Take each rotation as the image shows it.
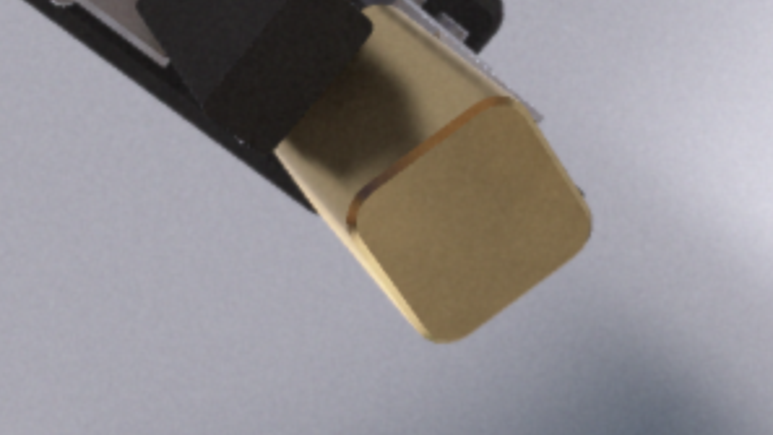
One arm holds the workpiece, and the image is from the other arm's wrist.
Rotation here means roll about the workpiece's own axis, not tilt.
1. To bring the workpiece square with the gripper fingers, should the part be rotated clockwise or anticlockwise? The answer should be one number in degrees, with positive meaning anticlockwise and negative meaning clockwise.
15.5
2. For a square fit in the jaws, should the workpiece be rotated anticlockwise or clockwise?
Anticlockwise
